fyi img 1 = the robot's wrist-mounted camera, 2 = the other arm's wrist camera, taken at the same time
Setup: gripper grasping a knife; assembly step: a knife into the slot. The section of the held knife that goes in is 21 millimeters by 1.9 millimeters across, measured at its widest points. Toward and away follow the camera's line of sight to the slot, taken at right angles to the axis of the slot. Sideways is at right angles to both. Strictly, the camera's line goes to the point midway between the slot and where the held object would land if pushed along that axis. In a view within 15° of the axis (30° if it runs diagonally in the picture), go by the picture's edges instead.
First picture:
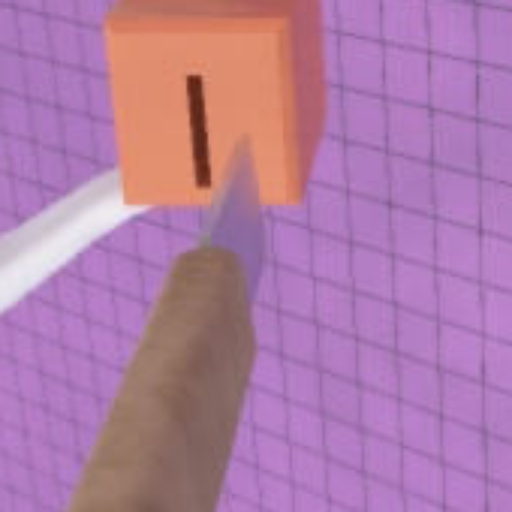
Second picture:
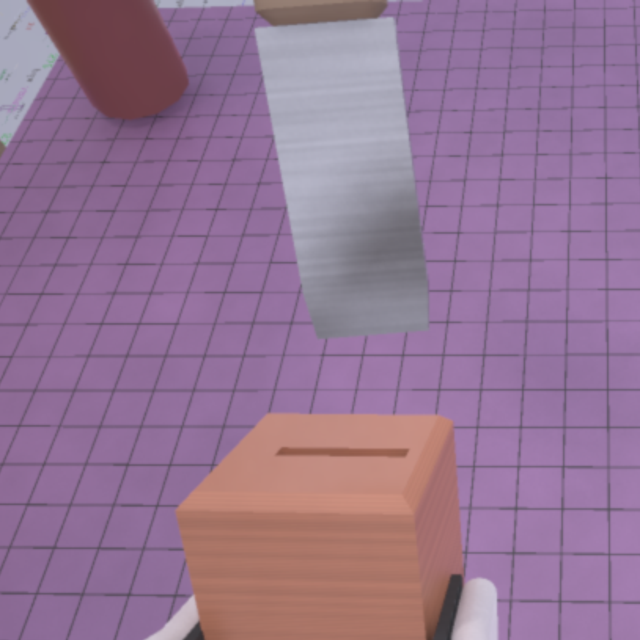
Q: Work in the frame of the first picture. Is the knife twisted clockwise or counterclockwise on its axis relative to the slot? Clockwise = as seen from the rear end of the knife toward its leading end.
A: Counterclockwise
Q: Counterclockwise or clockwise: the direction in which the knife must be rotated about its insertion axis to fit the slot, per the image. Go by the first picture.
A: clockwise
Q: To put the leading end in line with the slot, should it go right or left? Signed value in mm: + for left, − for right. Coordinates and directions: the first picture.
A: 13
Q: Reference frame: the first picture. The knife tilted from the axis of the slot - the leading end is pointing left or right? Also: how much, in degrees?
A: 0°
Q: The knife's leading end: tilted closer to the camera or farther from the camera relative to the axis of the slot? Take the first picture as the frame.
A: Farther
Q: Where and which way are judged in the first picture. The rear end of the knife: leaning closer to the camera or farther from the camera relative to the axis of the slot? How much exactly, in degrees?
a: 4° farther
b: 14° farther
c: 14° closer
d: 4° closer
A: d
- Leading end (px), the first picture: (255, 186)
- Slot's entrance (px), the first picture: (199, 133)
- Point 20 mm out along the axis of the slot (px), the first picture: (177, 176)
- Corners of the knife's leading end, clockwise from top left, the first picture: (244, 134), (249, 134), (267, 238), (261, 238)
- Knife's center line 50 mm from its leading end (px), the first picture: (215, 306)
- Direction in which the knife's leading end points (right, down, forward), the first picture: [-0.05, -0.34, 0.94]
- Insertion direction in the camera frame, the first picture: [-0.02, -0.39, 0.92]
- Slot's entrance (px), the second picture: (342, 452)
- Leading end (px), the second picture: (373, 334)
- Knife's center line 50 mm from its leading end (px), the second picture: (324, 18)
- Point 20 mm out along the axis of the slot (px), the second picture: (327, 338)
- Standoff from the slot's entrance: 17 mm
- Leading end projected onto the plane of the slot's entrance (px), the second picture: (383, 420)
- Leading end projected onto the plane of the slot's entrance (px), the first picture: (269, 151)
